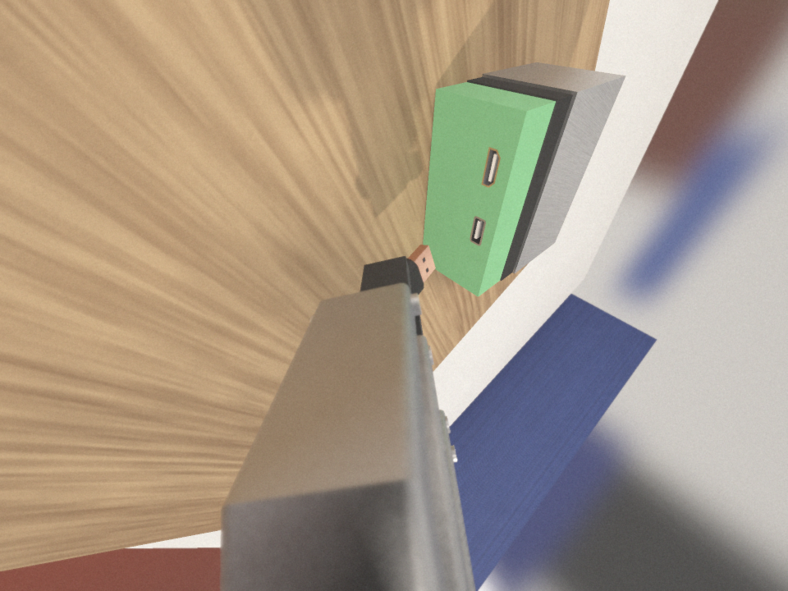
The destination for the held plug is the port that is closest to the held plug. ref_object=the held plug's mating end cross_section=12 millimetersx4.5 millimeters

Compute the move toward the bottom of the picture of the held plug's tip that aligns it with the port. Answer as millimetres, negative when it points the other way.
1.6

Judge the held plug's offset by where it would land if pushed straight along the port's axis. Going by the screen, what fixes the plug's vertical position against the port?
Bring it lower

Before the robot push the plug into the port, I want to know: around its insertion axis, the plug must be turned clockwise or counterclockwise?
Clockwise

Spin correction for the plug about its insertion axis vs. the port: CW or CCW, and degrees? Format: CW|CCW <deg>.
CW 17

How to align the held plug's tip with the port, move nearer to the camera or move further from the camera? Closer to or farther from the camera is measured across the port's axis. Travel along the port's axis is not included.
further

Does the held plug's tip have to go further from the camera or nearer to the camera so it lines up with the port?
further

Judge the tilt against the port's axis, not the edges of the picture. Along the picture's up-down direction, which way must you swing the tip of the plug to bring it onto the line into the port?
Downward

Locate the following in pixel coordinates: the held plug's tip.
(428, 256)

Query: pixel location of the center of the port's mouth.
(477, 231)

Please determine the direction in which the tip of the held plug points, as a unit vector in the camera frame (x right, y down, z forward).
[0.56, -0.65, 0.51]

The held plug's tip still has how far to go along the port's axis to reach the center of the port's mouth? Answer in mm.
33.6 mm

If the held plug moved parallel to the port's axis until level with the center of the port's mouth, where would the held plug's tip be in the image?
(477, 227)

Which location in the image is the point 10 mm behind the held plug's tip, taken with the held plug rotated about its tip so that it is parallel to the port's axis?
(411, 266)
